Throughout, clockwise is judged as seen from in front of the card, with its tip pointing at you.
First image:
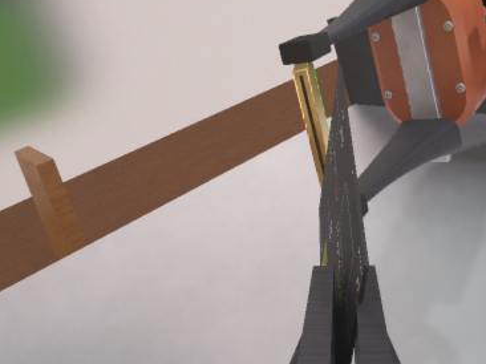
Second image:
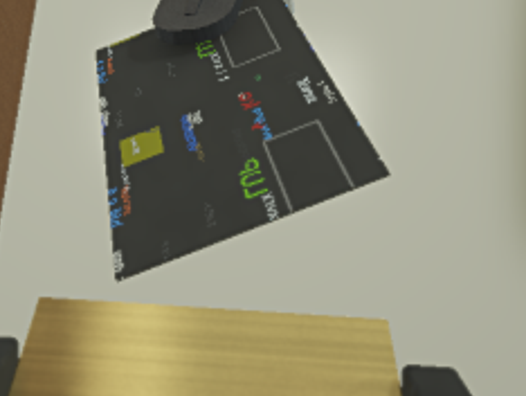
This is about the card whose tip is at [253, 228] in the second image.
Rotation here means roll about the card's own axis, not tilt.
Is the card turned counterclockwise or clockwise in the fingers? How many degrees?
counterclockwise, 7.9 degrees

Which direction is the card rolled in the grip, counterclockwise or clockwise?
counterclockwise
